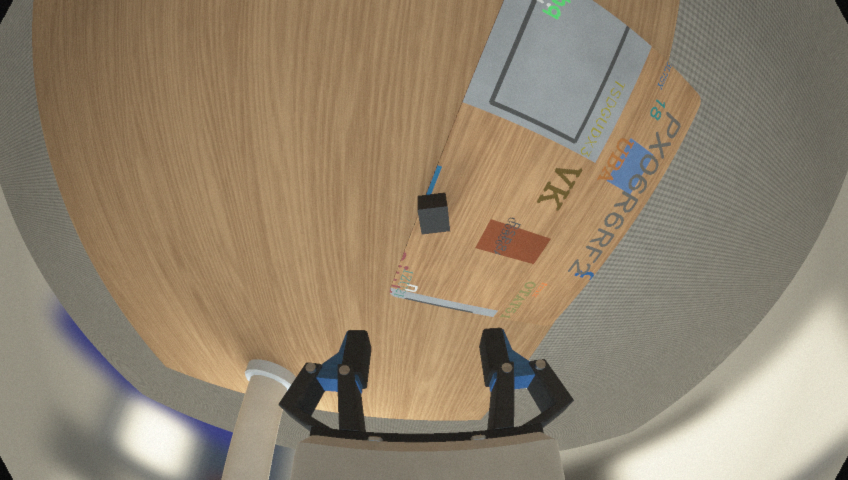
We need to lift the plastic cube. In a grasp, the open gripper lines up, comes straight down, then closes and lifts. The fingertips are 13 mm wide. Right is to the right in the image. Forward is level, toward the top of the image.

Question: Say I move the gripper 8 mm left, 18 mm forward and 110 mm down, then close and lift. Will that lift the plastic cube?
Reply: No

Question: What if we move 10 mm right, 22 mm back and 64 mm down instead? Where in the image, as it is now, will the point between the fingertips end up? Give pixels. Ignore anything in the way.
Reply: (438, 280)

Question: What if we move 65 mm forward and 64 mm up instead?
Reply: (430, 430)

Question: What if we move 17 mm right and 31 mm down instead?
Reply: (456, 292)

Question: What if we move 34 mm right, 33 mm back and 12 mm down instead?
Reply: (481, 352)
